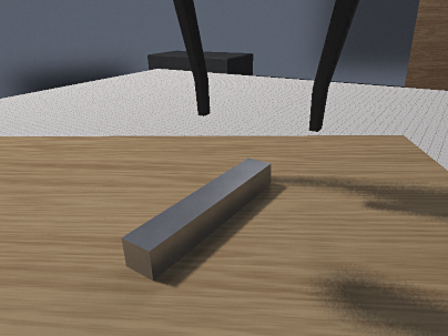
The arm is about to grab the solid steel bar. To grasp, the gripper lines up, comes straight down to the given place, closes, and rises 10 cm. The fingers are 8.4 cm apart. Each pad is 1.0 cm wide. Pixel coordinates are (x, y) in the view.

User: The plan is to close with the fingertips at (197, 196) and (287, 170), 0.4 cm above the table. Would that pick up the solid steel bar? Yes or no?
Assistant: No
